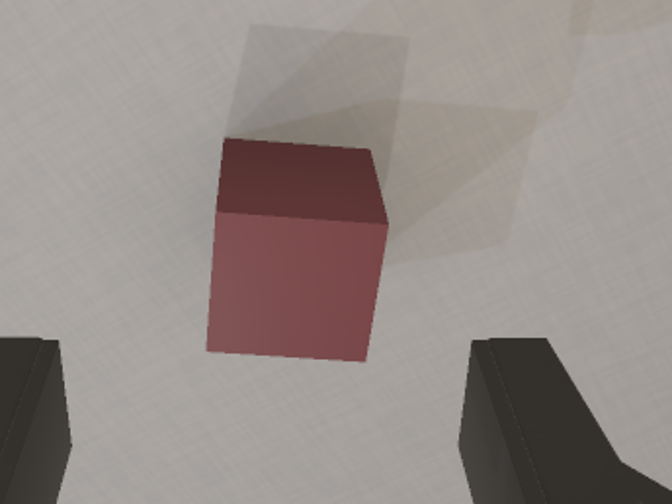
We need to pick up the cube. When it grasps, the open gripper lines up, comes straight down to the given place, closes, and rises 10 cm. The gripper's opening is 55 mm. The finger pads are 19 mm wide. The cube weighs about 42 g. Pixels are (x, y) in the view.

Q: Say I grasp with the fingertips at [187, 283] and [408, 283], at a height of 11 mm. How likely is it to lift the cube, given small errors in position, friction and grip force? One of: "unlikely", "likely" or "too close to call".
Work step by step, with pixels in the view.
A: Way in: clear.
The fingers overlap it by 25 mm from their tips.
Width at the pads: 35 mm
Once gripped, the pads press on it head-on.
Weight: about 42 g
Center of mass: [291, 245], 15 mm horizontally from the middle of where it's gripped
The pads can hold that.
Answer: likely
